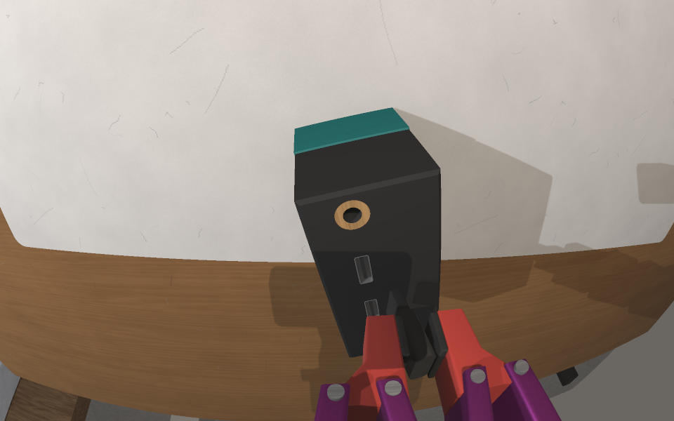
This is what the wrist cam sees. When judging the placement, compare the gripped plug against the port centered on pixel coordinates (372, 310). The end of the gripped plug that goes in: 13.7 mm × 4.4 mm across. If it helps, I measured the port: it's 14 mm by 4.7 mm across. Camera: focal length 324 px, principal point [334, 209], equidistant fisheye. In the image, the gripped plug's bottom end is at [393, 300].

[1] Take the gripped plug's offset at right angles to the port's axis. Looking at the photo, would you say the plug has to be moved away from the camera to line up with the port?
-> Yes
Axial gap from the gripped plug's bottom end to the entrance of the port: 7.0 mm

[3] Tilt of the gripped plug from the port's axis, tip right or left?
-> Left

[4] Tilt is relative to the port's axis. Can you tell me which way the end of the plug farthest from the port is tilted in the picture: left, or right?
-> Right
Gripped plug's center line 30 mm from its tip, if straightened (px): [412, 369]
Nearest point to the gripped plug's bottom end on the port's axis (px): [375, 323]
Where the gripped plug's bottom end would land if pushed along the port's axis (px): [389, 287]
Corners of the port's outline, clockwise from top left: [364, 301], [375, 299], [379, 318], [369, 320]
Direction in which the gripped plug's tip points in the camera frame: [-0.21, -0.56, 0.80]

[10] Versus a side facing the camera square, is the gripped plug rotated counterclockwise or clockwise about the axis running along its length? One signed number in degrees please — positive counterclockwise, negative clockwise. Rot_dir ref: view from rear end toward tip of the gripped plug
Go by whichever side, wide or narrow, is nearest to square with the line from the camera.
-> -21
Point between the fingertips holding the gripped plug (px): [411, 329]
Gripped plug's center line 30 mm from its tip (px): [422, 367]
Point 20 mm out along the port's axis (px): [381, 350]

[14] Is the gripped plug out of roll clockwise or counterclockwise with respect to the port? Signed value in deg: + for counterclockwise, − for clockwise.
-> -11

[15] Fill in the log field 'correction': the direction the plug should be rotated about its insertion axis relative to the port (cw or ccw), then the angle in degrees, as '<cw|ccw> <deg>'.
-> ccw 11
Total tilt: 7 deg
